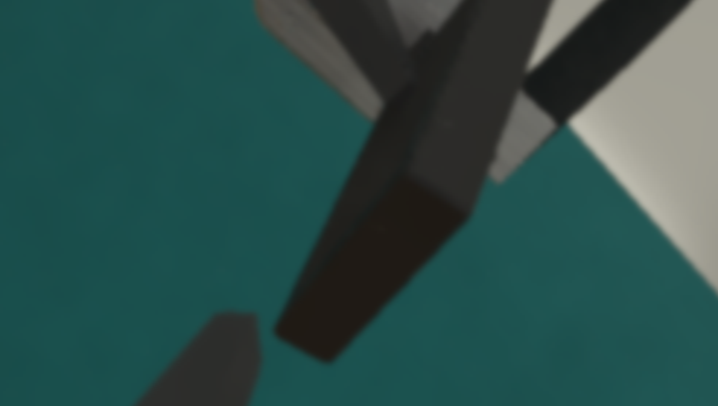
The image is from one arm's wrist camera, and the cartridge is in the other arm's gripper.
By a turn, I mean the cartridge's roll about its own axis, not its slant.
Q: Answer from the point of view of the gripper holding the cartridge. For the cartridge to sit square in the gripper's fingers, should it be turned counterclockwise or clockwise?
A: counterclockwise
